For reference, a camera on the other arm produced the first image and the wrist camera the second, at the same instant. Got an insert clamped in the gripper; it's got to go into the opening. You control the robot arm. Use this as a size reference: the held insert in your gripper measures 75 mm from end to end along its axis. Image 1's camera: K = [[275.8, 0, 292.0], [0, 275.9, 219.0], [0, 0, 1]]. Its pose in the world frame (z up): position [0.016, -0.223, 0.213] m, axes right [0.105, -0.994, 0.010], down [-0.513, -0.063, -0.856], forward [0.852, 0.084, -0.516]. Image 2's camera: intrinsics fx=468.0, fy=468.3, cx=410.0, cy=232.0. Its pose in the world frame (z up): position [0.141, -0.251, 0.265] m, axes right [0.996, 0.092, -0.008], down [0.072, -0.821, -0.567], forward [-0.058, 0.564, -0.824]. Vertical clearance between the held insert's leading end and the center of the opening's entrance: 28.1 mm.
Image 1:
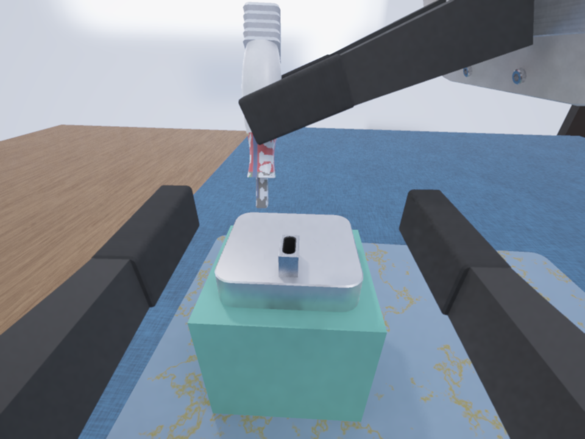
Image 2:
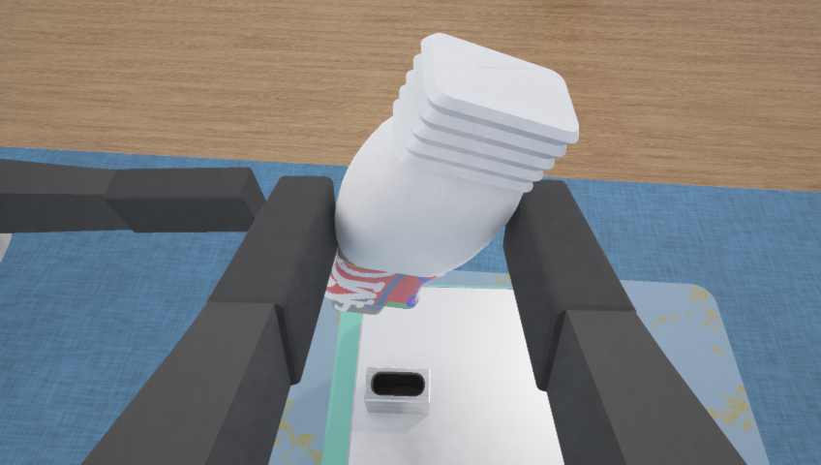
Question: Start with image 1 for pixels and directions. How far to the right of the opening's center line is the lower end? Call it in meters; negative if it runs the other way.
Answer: -0.0125
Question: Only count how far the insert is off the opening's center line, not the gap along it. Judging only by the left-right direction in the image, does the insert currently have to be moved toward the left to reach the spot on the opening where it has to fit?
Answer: No
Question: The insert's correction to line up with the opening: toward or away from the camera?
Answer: Away
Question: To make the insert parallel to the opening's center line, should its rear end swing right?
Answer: no
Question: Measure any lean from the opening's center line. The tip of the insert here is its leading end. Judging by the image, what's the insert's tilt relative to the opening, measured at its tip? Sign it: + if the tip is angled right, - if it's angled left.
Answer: -2°
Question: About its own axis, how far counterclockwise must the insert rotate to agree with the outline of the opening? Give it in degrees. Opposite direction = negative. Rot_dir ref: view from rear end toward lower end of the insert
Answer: -4
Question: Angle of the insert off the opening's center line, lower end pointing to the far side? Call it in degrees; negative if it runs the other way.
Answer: -21
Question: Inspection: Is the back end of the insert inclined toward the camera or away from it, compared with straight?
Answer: The back end is inclined 21° away from the camera.
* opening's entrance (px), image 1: [289, 244]
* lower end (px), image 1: [262, 206]
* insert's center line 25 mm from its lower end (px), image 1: [262, 148]
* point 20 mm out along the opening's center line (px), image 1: [289, 211]
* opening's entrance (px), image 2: [397, 383]
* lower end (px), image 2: [356, 305]
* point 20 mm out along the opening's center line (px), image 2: [395, 360]
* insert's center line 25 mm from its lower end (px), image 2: [387, 258]
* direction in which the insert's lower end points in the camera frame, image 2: [-0.36, 0.52, 0.77]
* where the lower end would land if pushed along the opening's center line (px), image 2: [365, 345]
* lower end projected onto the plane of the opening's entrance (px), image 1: [265, 256]
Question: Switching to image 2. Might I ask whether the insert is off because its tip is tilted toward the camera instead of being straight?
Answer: No
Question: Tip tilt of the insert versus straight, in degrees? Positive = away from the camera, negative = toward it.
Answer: +5°
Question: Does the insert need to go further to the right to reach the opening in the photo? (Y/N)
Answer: Y
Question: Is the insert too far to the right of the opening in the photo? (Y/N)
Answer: N
